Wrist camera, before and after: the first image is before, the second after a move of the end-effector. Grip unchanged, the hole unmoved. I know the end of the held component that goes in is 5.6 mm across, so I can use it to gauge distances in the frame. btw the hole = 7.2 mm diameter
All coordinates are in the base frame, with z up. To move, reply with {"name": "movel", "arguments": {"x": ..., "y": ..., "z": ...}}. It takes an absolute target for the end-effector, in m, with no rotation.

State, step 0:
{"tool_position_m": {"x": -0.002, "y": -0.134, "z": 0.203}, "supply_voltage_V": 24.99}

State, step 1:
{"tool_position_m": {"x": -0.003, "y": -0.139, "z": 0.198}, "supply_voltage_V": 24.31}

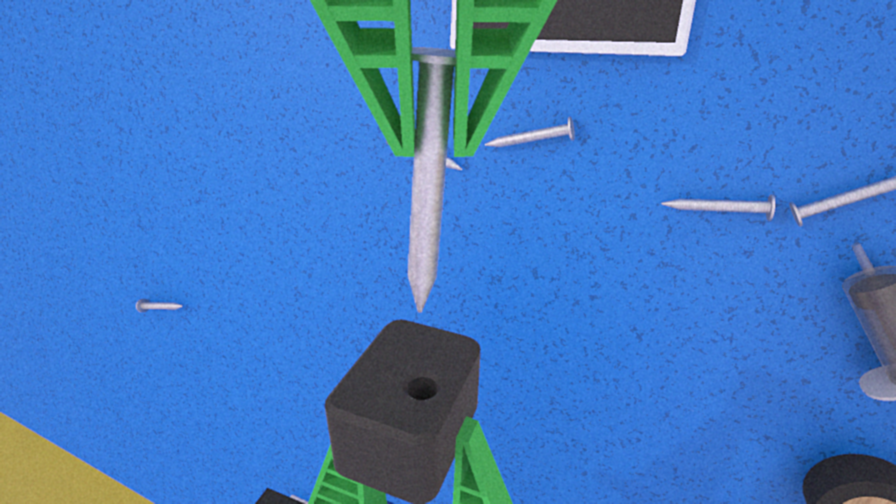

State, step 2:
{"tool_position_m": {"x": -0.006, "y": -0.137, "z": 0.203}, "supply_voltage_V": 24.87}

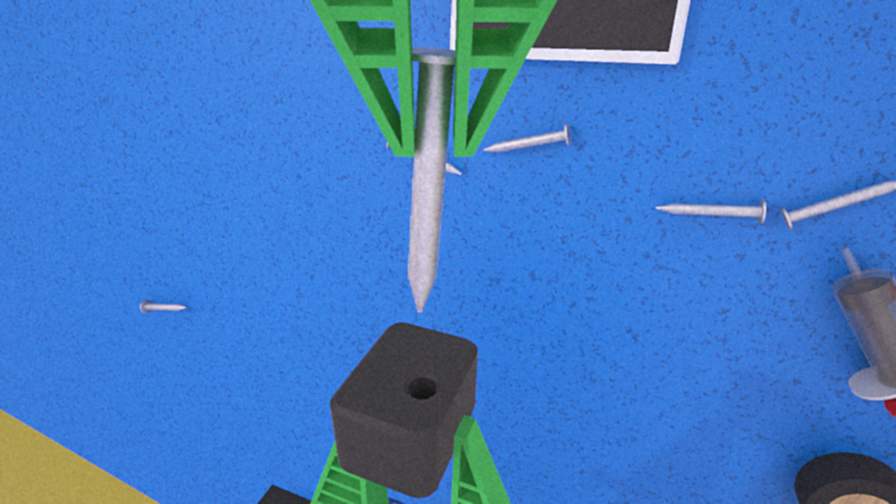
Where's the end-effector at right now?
{"x": -0.006, "y": -0.137, "z": 0.203}
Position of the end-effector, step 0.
{"x": -0.002, "y": -0.134, "z": 0.203}
